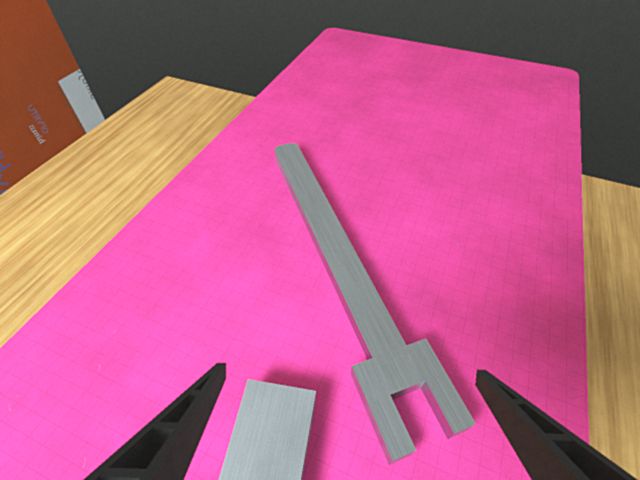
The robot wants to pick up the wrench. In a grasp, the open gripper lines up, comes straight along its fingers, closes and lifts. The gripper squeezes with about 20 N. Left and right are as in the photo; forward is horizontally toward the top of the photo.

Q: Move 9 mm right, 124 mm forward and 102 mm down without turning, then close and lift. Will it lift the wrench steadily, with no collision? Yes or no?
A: No

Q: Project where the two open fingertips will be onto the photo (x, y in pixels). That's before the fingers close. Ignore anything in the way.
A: (287, 261) and (402, 263)

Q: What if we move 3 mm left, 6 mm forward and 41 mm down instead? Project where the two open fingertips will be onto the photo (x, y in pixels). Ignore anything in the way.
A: (239, 390) and (436, 396)

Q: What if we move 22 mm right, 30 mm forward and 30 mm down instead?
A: (296, 331) and (486, 335)

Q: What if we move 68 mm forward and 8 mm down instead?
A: (251, 238) and (433, 243)

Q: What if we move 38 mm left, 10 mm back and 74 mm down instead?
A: (173, 446) and (354, 451)

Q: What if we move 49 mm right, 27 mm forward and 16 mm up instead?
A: (362, 283) and (603, 289)

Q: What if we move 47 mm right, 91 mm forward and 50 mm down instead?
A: (341, 254) and (486, 258)

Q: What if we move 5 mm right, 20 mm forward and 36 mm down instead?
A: (257, 357) and (450, 362)

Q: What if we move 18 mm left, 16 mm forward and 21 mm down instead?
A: (199, 352) and (408, 358)
